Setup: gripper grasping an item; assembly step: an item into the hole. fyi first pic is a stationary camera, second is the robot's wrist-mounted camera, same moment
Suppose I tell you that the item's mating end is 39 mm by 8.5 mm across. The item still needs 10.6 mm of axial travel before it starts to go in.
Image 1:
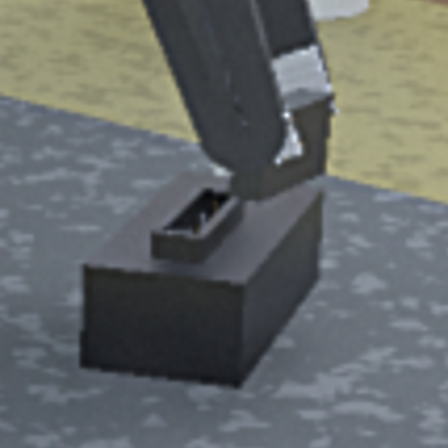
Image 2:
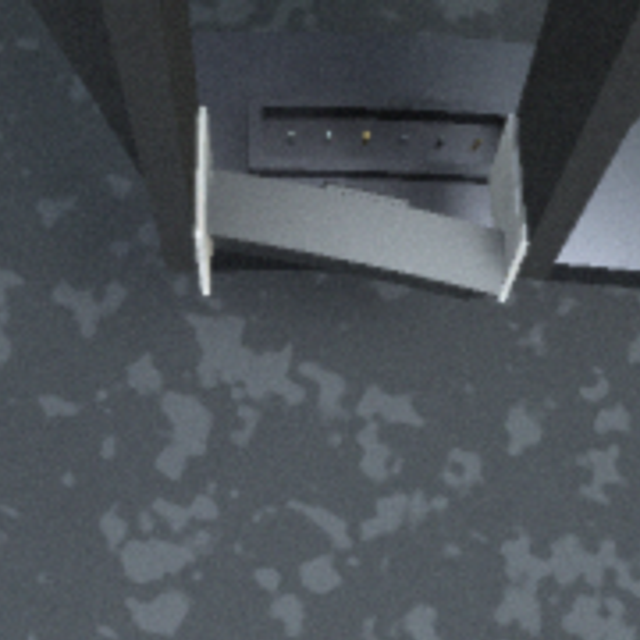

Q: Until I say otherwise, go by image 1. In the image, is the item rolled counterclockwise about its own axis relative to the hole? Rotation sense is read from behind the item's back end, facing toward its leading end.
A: no
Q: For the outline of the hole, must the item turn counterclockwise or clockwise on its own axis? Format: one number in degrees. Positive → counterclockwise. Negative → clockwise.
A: 11
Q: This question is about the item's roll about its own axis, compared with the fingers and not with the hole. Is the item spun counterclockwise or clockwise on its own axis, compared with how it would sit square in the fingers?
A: clockwise
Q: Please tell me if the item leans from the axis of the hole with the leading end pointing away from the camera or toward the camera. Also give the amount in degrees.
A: 2 degrees toward
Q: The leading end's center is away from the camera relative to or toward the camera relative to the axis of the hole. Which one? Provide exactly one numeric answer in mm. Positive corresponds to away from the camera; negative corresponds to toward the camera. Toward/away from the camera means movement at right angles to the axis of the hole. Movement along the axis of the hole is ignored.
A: -11.7
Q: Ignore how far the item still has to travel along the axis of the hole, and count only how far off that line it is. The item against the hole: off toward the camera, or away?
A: toward the camera
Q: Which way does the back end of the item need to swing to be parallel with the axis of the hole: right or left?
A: left
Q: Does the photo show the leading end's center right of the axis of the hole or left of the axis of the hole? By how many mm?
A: 18.4 mm right
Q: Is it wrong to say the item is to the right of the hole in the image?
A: No
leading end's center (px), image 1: (278, 184)
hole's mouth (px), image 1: (200, 210)
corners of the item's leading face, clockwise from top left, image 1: (227, 196), (294, 167), (326, 173), (261, 203)
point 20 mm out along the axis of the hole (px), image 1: (203, 131)
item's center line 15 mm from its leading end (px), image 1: (284, 123)
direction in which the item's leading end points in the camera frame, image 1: [-0.09, 0.97, 0.21]
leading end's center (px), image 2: (344, 245)
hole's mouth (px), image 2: (386, 133)
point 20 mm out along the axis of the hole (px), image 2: (399, 102)
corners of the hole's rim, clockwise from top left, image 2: (261, 106), (509, 115), (510, 166), (261, 157)
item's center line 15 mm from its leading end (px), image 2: (355, 233)
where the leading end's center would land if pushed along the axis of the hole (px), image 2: (340, 254)
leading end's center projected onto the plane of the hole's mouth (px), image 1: (276, 227)
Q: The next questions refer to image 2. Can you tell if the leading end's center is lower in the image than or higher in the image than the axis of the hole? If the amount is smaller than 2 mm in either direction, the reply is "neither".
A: lower
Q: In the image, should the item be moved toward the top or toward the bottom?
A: Top
